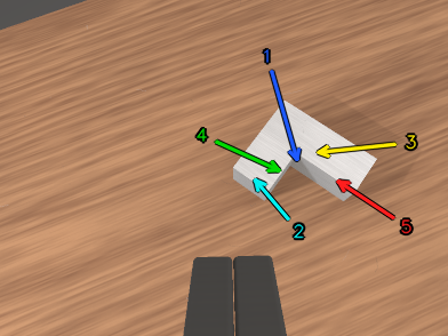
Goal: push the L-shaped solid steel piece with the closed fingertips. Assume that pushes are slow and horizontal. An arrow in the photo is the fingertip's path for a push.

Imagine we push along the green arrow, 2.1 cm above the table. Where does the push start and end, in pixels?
From (216, 141) to (278, 170)

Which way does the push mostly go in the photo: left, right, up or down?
right

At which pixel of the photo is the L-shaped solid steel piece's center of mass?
(298, 156)

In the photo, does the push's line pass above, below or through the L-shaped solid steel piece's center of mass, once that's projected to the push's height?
Below it

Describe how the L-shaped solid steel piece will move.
It slides, and turns counterclockwise by about 35° (seen from above).
